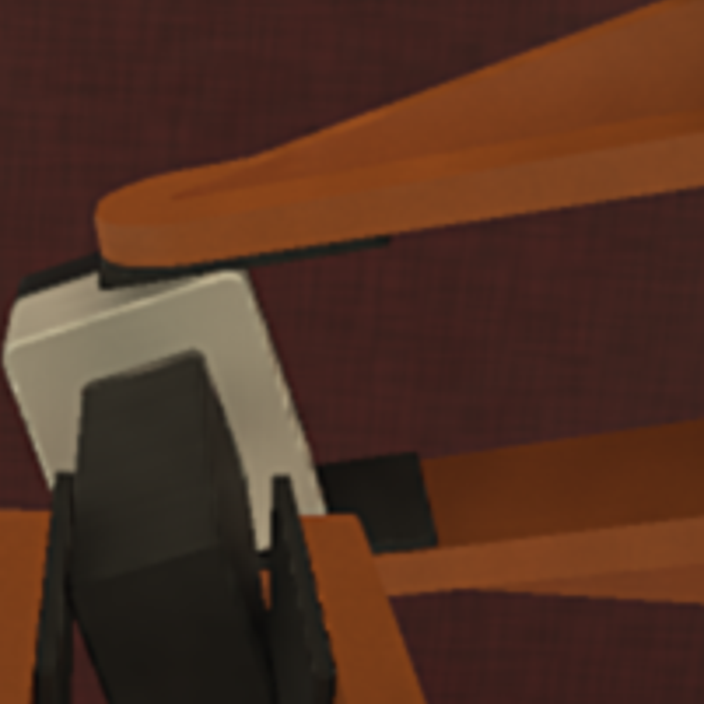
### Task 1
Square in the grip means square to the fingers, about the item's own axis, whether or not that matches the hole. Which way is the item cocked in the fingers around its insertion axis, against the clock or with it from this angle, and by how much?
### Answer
Against the clock, 20°
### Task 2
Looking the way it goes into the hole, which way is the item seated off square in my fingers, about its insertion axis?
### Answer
Counterclockwise
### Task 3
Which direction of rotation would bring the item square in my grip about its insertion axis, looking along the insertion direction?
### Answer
Clockwise
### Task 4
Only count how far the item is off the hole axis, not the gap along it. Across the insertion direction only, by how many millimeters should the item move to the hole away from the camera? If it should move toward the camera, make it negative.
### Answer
+2 mm
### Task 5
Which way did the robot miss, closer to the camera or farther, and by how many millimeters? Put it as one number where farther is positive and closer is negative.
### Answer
-2 mm
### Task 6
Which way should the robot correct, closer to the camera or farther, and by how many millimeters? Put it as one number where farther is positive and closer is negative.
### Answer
+2 mm
